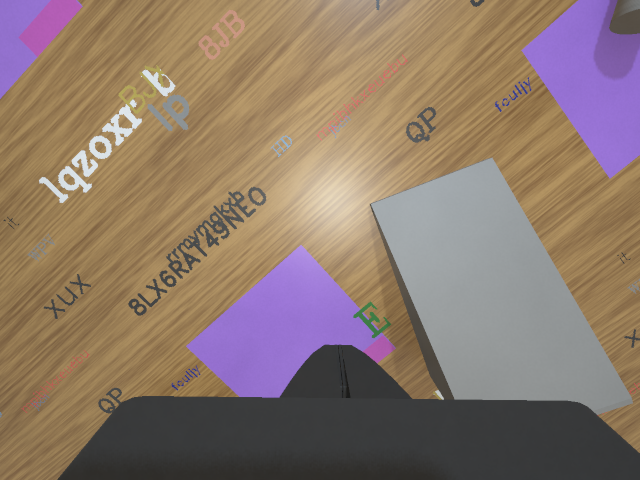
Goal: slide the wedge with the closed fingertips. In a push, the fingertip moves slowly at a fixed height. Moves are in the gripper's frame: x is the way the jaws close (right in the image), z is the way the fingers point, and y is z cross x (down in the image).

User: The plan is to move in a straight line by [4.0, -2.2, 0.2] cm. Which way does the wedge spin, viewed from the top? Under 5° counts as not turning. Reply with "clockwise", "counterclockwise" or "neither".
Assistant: clockwise

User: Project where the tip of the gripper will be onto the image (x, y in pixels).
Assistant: [438, 307]

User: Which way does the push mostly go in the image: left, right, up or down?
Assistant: right

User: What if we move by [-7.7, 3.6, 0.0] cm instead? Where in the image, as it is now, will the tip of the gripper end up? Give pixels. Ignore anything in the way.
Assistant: [161, 422]

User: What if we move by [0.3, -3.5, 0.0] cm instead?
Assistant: [347, 278]
